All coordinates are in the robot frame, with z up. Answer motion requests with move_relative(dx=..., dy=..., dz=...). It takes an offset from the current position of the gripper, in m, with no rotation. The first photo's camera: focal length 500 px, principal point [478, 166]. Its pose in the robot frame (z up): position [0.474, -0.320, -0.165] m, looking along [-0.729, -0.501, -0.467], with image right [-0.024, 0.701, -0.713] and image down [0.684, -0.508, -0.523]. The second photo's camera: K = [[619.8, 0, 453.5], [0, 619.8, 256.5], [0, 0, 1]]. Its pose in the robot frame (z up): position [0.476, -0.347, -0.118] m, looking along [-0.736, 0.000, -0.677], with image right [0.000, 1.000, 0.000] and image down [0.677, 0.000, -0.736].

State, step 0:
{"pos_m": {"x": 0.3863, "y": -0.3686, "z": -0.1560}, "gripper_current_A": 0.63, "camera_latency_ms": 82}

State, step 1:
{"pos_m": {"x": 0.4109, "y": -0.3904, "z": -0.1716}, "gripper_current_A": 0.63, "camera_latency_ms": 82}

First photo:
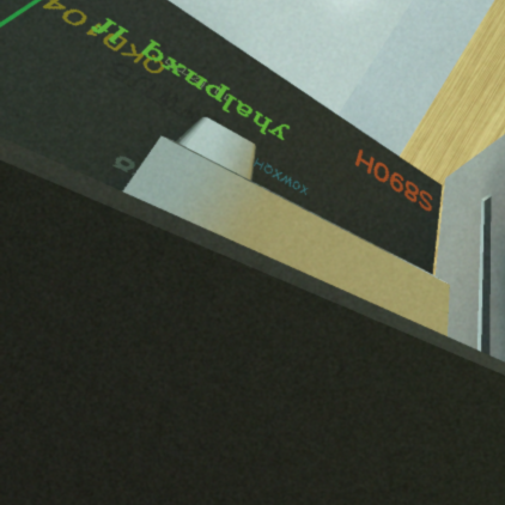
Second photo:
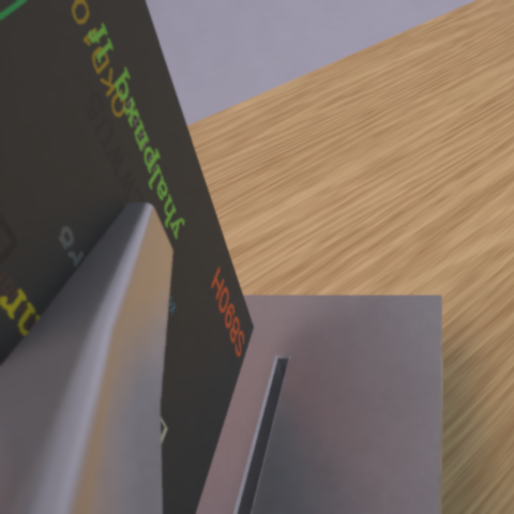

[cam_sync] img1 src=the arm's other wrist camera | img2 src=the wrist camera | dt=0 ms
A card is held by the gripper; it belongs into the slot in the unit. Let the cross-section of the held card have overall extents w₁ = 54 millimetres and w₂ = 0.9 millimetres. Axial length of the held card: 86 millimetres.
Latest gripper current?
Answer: 0.63 A

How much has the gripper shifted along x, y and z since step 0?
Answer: {"x": 0.0246, "y": -0.0218, "z": -0.0156}
